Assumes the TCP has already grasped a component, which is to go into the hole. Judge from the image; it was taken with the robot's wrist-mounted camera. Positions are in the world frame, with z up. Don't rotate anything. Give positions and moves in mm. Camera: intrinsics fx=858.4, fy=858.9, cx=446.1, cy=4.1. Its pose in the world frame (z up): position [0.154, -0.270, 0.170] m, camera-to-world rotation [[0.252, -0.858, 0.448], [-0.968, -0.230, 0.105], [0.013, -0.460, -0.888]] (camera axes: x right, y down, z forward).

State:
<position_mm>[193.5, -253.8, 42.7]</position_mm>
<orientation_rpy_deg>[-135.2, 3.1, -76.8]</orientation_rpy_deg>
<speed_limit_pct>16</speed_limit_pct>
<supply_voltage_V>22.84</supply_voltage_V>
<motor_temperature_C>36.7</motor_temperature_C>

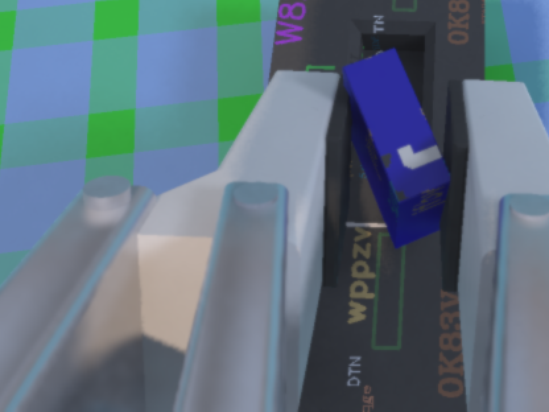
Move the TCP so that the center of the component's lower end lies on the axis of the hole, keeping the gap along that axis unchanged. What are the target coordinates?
[211.9, -247.1, 42.7]
